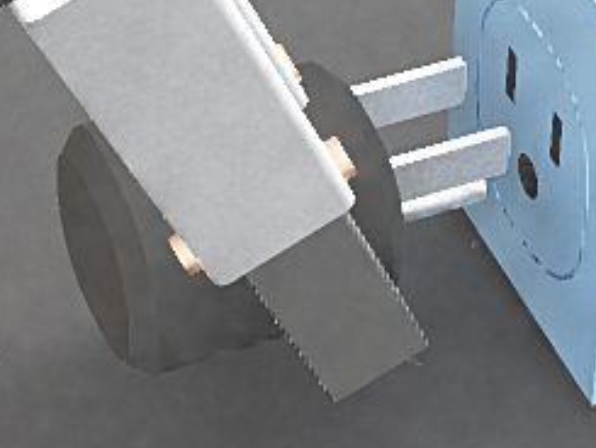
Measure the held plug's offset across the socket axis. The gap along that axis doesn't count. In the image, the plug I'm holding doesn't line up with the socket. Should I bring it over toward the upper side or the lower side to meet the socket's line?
lower
